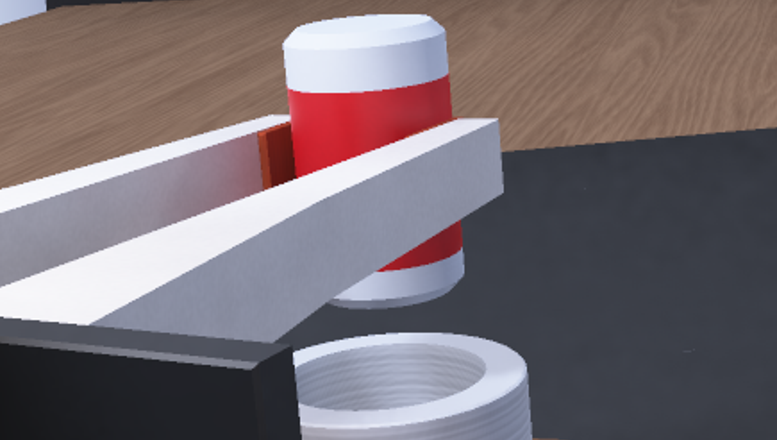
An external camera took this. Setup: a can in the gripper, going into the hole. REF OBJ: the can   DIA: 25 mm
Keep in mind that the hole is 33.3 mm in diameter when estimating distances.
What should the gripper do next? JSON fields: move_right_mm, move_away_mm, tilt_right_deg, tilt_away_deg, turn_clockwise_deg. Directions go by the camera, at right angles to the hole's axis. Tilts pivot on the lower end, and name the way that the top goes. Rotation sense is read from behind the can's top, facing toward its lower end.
{"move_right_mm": -1.9, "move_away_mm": -0.7, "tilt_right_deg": 0, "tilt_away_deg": 0, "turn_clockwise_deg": 0}
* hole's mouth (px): (383, 375)
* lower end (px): (387, 289)
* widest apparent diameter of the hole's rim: 206 px
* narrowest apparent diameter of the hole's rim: 64 px
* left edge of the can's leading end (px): (321, 295)
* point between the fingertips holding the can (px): (389, 150)
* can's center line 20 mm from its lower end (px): (376, 166)
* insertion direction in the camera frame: [0.08, 0.97, 0.24]
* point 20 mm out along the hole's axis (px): (372, 254)
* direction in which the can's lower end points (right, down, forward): [0.08, 0.97, 0.24]
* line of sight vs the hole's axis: 72°
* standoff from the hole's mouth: 13.9 mm
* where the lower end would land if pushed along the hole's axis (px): (394, 372)
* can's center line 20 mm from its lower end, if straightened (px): (376, 166)
